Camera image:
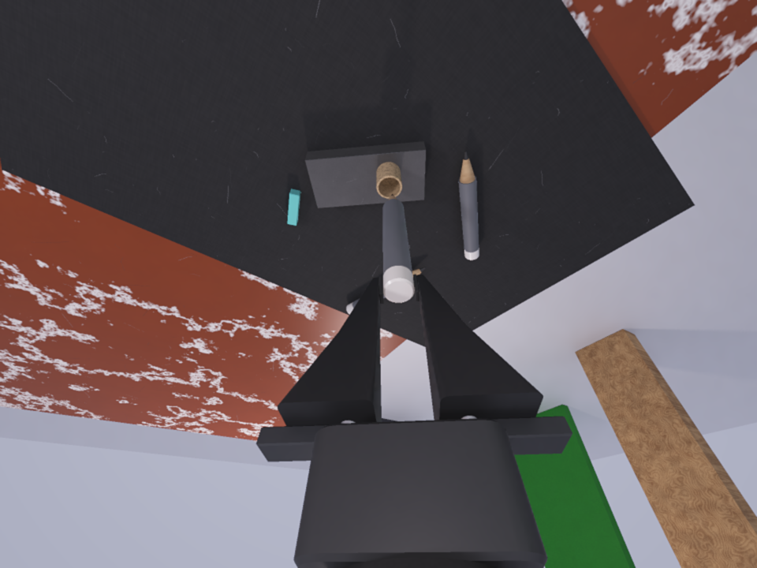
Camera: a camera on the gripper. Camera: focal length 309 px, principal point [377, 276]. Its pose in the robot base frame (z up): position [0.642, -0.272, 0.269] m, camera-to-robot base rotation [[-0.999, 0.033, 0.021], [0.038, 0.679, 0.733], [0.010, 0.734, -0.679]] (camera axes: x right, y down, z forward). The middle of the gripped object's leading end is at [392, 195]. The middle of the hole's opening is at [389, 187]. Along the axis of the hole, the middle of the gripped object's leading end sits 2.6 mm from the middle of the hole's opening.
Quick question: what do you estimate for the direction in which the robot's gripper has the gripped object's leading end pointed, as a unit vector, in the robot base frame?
[-0.02, 0.19, -0.98]

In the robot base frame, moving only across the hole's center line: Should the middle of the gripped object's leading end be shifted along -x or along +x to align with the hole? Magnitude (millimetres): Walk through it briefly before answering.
Move right ≈ -2.0 mm, along [-1.00, -0.06, 0.00]
Move farther from the camera ≈ -5.6 mm, along [-0.06, 1.00, 0.00]
x: -2.0 × -1.0 + -5.6 × -0.06 = 2.3 mm
=> +x, 2.3 mm

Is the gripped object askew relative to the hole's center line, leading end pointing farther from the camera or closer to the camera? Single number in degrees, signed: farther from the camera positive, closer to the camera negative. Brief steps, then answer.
If it were straight, the gripped object would be seen about 33° from end-on
It's seen about 22° from end-on
Its rear end leans 33 - 22 = 11° closer to the camera, so its leading end points farther from the camera
=> +11

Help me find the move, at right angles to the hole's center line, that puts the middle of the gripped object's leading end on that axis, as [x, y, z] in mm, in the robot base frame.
[2.3, -5.5, 0.0]

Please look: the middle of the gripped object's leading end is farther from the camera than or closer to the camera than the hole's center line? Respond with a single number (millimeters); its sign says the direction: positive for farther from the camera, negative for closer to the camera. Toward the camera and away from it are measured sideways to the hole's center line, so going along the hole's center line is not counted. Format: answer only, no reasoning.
+5.6

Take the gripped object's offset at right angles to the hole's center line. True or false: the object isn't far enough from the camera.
False

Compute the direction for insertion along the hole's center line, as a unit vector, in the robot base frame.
[0.00, 0.00, -1.00]
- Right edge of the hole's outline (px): [400, 186]
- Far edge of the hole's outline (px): [390, 197]
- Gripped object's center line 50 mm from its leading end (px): [394, 221]
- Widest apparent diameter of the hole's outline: 22 px
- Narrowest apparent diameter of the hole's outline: 19 px
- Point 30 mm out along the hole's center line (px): [390, 208]
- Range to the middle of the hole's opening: 26.8 cm
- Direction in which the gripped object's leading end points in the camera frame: [0.01, -0.59, 0.80]
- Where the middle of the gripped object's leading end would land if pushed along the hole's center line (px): [392, 193]
